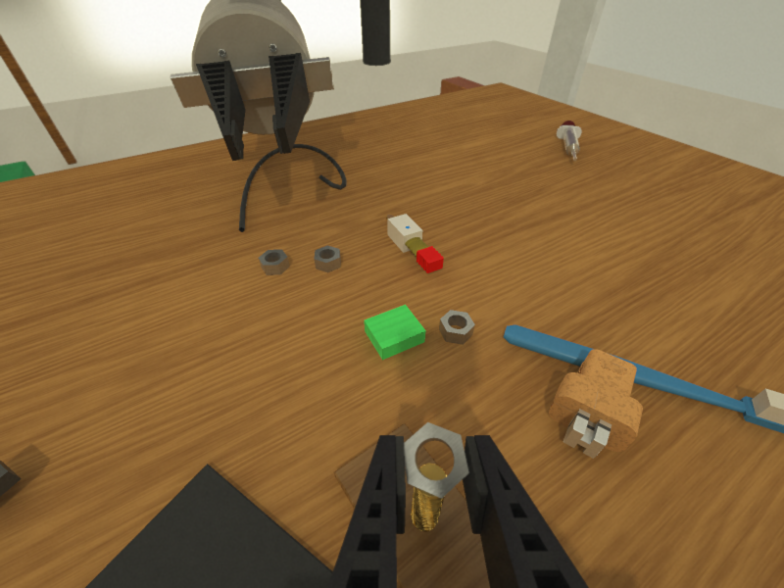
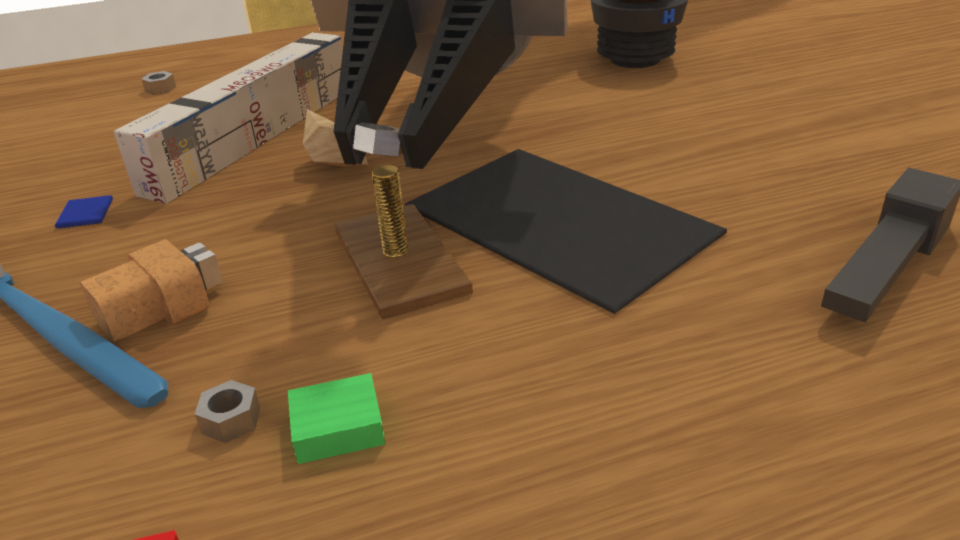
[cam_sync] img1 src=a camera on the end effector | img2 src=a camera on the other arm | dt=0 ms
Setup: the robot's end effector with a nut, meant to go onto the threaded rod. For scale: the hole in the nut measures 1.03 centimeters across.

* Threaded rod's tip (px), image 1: (431, 479)
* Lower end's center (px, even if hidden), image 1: (435, 460)
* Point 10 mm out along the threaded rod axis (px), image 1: (434, 465)
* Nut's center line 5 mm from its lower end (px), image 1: (434, 459)
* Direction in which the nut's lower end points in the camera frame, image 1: [0.13, 0.44, 0.89]
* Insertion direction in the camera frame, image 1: [0.00, 0.72, 0.69]
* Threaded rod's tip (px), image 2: (384, 170)
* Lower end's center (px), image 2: (378, 151)
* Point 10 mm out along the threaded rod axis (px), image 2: (381, 145)
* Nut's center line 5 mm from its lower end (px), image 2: (380, 137)
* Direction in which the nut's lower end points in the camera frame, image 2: [-0.16, 0.95, 0.28]
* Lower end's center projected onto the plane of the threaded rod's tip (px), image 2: (381, 173)
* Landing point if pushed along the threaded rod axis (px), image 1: (433, 472)
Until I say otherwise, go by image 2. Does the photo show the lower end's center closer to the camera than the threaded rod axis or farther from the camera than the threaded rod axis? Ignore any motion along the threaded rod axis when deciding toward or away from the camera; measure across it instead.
Closer
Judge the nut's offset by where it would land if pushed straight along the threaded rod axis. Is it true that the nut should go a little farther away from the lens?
Yes
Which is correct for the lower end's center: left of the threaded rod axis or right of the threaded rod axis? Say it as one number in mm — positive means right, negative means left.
-1
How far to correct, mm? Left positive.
-1 mm
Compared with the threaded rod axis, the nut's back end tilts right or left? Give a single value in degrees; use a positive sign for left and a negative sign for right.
-15
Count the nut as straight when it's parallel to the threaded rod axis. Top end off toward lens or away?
away
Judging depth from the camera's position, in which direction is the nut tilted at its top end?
Away from the camera's position
